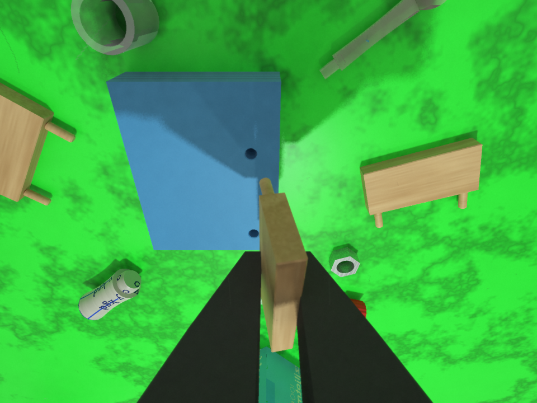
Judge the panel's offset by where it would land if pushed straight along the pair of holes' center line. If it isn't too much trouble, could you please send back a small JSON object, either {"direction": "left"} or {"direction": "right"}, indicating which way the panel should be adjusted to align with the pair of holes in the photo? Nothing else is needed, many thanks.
{"direction": "left"}
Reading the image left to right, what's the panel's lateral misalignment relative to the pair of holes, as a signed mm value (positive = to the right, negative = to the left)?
+5.8 mm
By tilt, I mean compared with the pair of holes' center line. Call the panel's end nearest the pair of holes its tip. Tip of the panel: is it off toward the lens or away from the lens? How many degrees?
Toward the lens, 8°
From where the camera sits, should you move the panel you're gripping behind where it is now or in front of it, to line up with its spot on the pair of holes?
Behind
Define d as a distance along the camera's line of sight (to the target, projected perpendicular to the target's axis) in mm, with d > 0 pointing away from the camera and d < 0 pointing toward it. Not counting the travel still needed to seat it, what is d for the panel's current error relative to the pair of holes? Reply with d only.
-3.0
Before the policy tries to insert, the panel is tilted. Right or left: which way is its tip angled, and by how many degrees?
Left, 11 degrees
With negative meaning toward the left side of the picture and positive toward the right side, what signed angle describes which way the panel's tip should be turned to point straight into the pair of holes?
+11°
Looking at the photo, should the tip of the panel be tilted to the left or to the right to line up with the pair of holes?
To the right.
